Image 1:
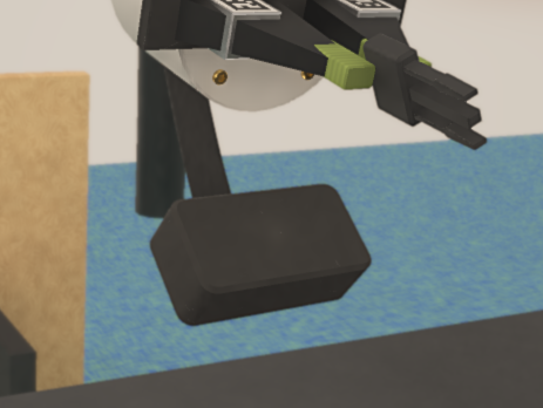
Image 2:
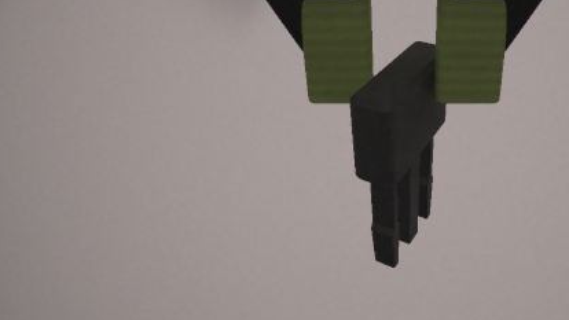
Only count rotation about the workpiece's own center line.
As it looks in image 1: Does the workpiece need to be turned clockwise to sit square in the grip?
Yes
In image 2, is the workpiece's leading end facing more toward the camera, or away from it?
Away
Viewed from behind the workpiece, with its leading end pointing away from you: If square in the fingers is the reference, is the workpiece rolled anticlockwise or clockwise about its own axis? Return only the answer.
Clockwise
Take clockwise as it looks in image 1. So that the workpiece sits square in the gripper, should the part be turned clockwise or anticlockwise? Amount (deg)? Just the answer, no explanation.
Clockwise, 27 deg
